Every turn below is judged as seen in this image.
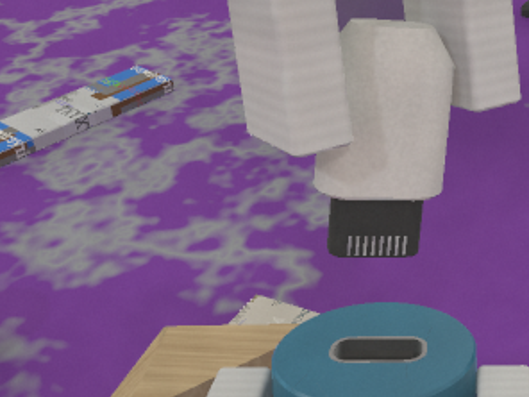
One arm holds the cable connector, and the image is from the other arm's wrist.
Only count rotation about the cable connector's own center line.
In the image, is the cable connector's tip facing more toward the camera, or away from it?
away
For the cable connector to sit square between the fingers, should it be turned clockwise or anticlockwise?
anticlockwise
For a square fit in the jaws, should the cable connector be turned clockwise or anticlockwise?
anticlockwise
